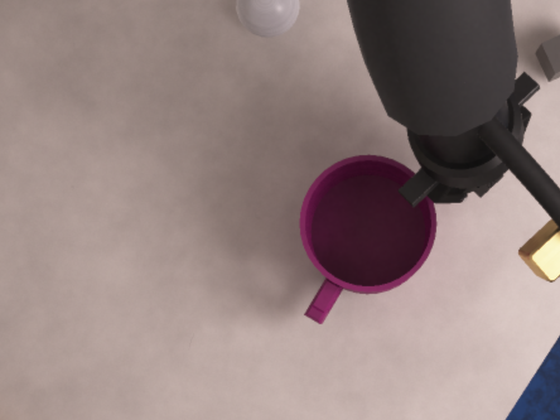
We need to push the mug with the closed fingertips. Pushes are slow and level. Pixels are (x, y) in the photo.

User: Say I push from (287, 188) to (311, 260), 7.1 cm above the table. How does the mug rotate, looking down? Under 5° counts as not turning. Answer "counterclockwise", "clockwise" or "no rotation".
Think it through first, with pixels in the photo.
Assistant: In the photo, it goes mostly down.
The center of mass is at (363, 236). Projected to the push's height, it's at (363, 231).
The push's line passes left of the center of mass.
Pushing down, left of the center of mass, turns it counterclockwise.
Answer: counterclockwise
